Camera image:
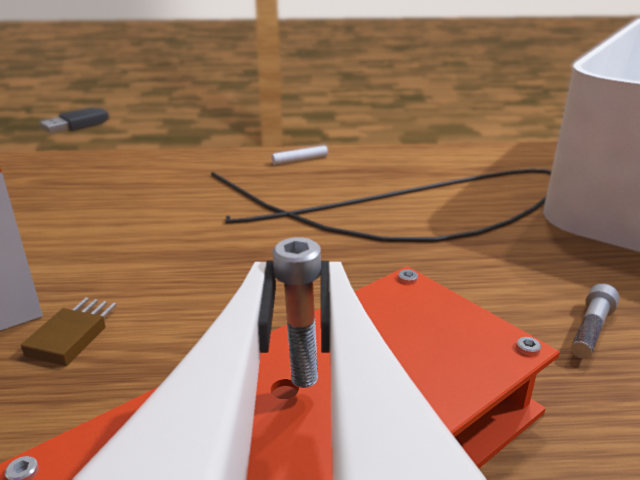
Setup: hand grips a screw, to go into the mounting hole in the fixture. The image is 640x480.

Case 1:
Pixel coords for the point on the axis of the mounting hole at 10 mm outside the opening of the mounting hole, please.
[283, 354]
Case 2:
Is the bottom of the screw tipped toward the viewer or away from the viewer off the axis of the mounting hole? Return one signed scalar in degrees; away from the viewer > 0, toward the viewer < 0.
-1
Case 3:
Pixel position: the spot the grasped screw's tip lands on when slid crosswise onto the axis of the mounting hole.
[284, 372]
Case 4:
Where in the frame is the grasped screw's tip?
[304, 379]
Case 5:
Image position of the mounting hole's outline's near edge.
[284, 399]
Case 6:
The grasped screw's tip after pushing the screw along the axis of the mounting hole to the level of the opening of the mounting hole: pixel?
[304, 395]
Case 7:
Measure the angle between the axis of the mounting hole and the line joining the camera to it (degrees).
46°
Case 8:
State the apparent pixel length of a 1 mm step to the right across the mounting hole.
4.4
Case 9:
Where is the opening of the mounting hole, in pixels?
[284, 388]
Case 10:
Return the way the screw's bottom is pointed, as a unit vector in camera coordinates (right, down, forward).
[0.04, 0.88, 0.48]
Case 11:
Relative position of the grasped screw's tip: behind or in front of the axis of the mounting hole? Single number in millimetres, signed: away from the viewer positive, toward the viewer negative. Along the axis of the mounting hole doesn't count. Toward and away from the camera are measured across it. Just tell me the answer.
-2
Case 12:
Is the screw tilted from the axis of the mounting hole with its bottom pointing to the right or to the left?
right
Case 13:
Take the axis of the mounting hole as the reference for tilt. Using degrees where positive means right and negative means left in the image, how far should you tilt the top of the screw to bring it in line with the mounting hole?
2°
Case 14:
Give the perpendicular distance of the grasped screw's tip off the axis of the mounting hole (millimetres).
5 mm
